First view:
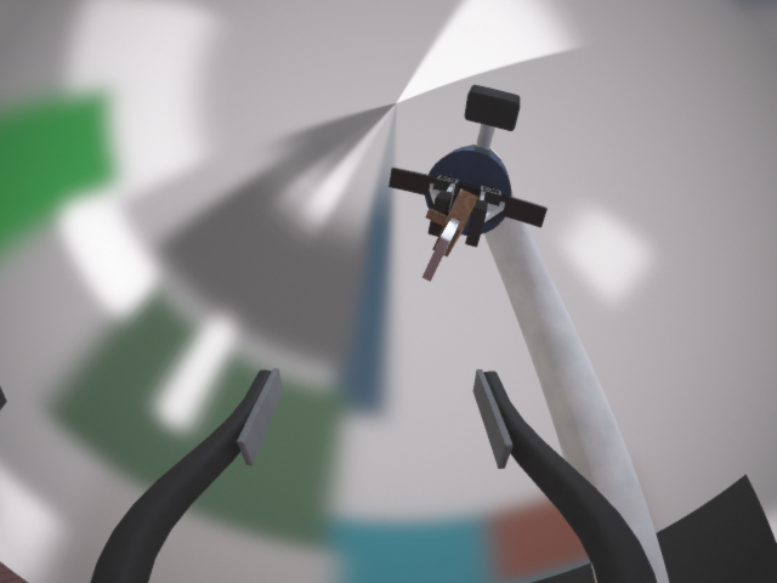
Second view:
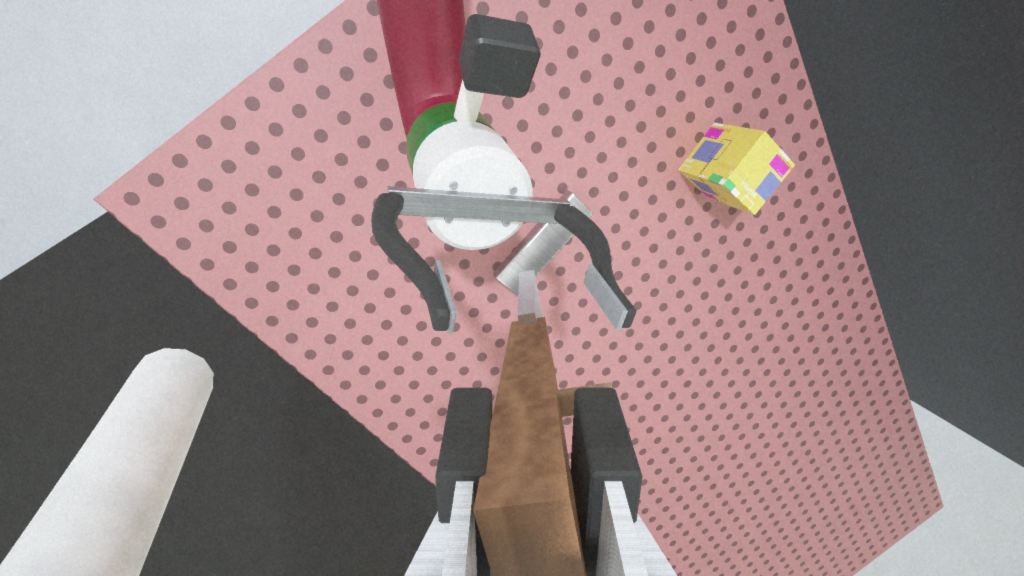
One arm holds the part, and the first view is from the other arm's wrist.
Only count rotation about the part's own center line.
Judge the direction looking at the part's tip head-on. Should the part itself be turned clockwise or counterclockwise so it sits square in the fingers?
counterclockwise
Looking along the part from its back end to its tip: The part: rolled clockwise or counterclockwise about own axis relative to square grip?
counterclockwise
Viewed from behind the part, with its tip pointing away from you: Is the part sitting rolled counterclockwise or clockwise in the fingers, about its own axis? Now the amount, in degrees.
11° counterclockwise
